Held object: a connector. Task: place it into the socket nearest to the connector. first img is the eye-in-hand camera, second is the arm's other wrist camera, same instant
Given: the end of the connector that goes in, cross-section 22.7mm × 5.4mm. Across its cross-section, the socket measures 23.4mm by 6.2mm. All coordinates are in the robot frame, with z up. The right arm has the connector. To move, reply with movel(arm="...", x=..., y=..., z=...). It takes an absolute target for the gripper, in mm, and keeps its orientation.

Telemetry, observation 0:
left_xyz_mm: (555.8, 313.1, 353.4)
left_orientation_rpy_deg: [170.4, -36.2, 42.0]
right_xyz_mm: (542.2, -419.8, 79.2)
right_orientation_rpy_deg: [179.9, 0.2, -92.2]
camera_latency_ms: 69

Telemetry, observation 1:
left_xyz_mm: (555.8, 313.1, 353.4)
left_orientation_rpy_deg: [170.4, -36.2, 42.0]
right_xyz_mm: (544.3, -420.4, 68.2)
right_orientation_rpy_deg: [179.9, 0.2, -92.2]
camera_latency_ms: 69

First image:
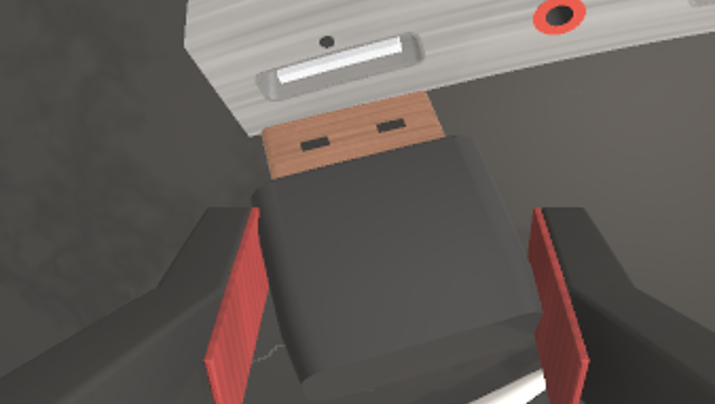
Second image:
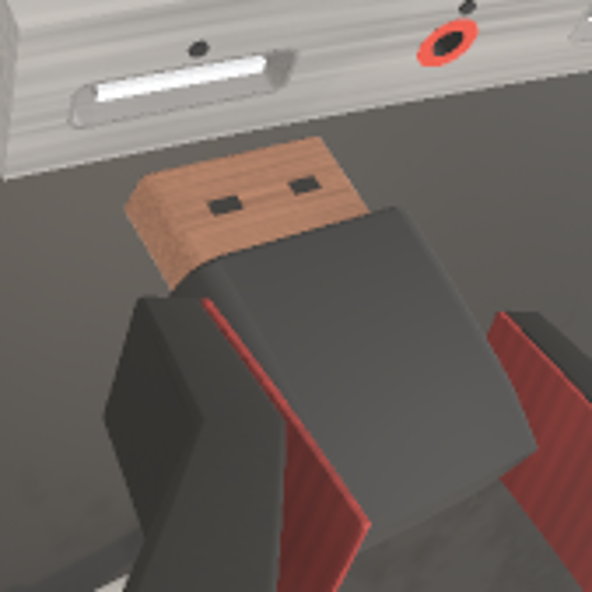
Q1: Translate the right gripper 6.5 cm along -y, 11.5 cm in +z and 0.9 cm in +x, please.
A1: movel(arm="right", x=553.3, y=-485.4, z=183.2)

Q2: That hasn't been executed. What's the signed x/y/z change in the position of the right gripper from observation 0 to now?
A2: (2.1, -0.6, -11.0)
